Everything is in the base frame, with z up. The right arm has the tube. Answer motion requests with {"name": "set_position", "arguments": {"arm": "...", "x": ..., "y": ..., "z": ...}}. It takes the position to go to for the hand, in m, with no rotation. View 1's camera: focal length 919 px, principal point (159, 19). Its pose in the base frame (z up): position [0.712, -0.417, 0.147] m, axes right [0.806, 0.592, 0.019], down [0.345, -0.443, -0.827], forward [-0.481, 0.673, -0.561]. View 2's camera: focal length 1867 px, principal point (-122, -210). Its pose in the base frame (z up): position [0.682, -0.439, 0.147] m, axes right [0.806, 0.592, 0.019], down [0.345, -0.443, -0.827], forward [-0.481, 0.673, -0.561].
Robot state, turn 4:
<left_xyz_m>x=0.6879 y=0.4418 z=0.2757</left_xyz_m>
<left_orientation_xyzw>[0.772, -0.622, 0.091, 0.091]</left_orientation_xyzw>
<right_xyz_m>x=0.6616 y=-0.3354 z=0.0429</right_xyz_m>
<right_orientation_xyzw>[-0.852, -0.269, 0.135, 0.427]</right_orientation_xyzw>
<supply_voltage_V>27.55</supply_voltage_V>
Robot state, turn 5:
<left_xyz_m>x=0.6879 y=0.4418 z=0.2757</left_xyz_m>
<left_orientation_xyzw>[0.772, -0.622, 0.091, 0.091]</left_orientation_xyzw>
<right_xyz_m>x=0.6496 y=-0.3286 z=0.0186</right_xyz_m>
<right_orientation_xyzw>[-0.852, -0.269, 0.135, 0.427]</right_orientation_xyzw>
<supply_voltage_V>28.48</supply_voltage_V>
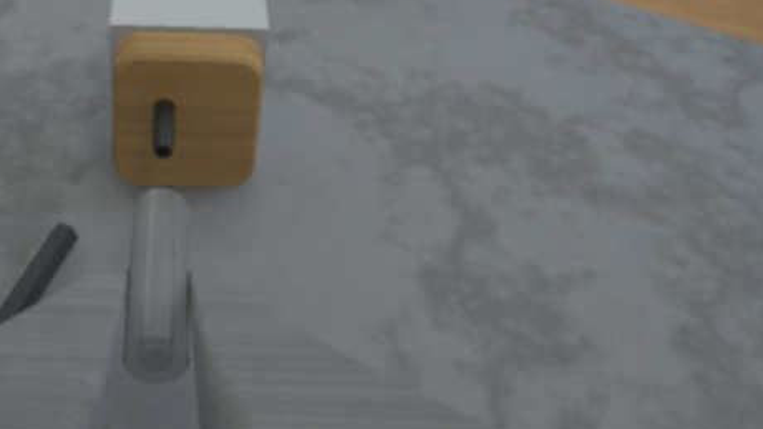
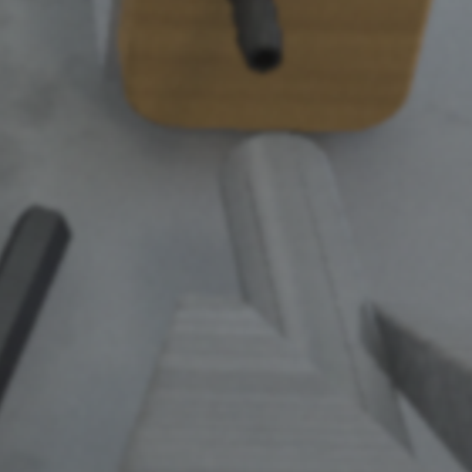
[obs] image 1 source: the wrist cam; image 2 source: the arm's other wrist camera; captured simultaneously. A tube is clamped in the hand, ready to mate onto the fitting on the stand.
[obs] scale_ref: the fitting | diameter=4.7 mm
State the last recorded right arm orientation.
[-0.852, -0.269, 0.135, 0.427]
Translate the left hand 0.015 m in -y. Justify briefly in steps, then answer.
Now at x=0.6879 y=0.4418 z=0.2757
Move by x=0.0000 y=-0.0150 z=0.0000
x: 0.6879 + 0.0000 = 0.6879
y: 0.4418 - 0.0150 = 0.4268
z: 0.2757 + 0.0000 = 0.2757
So: {"name": "set_position", "arguments": {"arm": "left", "x": 0.6879, "y": 0.4268, "z": 0.2757}}
